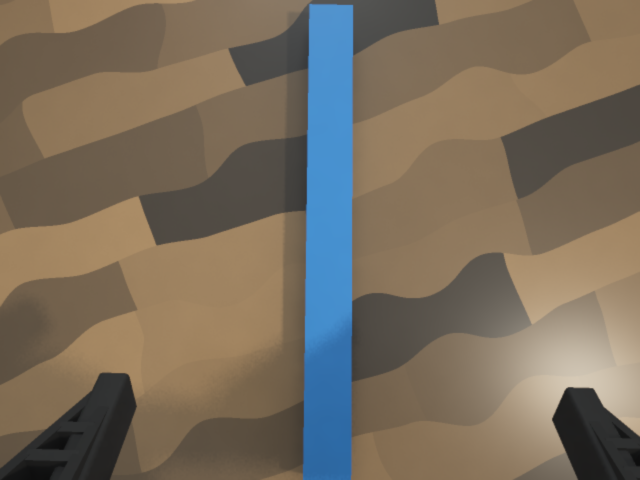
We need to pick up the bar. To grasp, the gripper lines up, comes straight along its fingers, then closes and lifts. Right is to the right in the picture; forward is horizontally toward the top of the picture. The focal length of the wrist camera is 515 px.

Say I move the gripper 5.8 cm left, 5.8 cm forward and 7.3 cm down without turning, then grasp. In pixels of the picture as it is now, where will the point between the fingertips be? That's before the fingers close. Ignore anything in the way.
(190, 215)

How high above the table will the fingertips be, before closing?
1.1 cm

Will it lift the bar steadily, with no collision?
No.

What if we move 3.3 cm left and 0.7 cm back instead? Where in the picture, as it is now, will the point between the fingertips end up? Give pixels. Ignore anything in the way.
(214, 427)
